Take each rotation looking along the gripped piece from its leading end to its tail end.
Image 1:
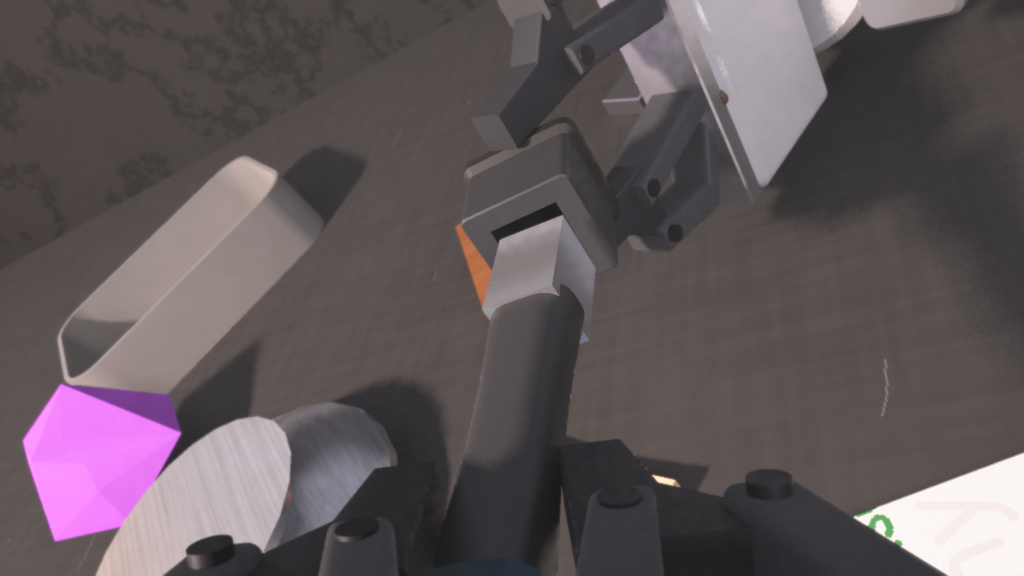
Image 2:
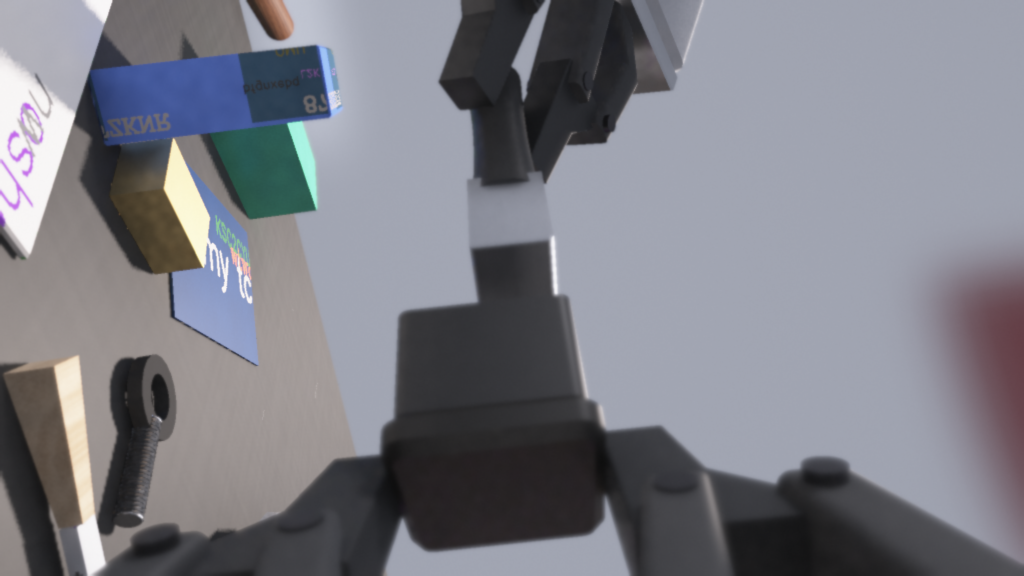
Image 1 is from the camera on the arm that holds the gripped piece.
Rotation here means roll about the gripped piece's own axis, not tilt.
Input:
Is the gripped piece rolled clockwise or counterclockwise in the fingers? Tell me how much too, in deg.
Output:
24° clockwise
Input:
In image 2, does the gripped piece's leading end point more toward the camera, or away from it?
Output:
Toward
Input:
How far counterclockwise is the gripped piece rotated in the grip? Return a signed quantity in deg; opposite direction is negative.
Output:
-24
